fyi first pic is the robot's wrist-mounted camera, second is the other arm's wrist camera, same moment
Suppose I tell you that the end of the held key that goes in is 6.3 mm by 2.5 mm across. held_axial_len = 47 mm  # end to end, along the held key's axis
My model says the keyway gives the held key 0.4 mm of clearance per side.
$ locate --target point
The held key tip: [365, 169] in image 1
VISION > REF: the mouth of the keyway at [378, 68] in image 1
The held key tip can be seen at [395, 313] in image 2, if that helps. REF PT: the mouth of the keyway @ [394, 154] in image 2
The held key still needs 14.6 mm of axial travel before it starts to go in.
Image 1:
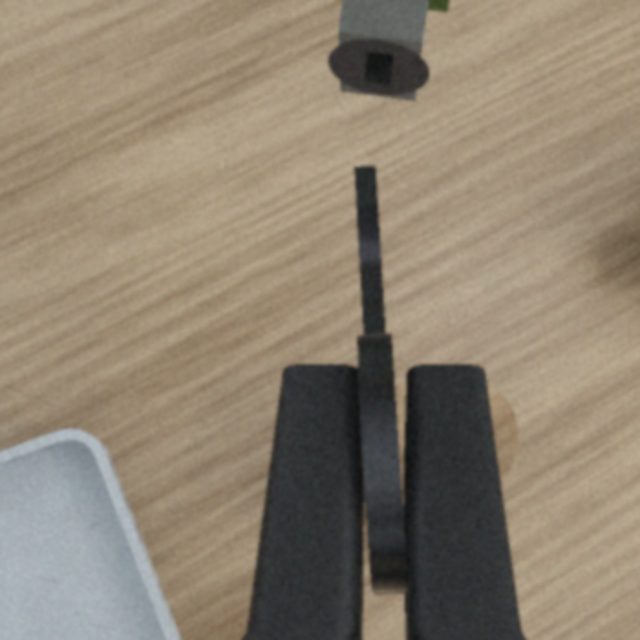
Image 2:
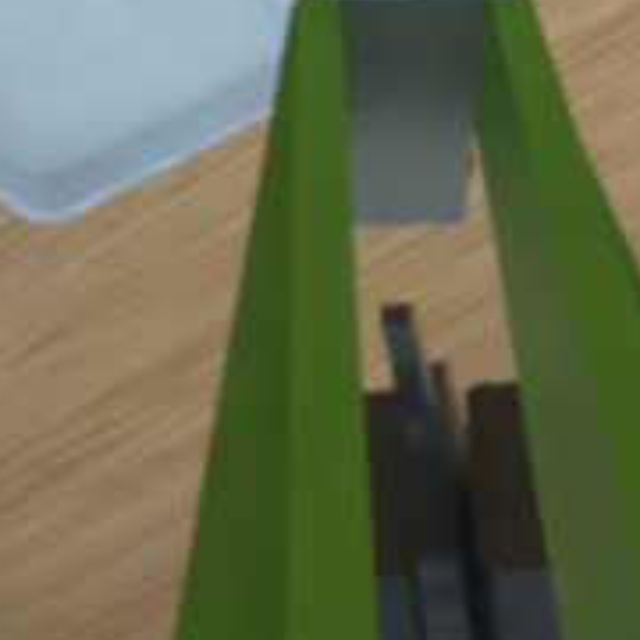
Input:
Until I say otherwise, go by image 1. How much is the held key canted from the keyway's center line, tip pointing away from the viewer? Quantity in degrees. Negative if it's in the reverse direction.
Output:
1.2

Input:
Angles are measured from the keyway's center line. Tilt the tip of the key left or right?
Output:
Right

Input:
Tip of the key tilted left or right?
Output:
Left

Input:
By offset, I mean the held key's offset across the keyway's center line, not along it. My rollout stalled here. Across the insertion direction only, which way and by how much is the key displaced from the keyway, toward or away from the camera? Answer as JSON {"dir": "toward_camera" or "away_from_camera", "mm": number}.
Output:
{"dir": "toward_camera", "mm": 3.8}

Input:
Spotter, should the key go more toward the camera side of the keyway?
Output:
No

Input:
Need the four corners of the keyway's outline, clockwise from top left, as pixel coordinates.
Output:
[365, 50], [393, 54], [391, 85], [365, 81]

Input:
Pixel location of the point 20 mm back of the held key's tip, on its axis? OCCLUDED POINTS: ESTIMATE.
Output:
[375, 340]

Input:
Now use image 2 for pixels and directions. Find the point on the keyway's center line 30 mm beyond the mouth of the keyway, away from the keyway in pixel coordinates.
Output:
[384, 382]

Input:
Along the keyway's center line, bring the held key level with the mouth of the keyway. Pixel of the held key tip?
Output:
[401, 193]

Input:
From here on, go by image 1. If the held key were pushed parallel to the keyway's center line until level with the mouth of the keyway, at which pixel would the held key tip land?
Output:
[381, 51]

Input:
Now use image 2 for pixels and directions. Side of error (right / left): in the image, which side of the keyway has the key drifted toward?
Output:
Right

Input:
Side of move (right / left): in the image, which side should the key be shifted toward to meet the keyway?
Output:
Left
